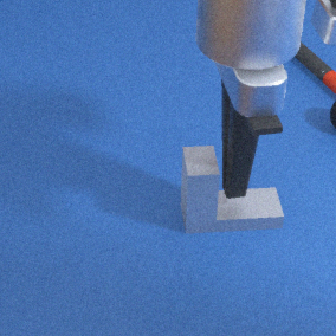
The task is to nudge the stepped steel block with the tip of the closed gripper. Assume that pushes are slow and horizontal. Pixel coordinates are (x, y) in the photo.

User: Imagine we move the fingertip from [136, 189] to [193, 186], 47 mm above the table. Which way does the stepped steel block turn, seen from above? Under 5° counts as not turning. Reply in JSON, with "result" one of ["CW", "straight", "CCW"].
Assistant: {"result": "CCW"}
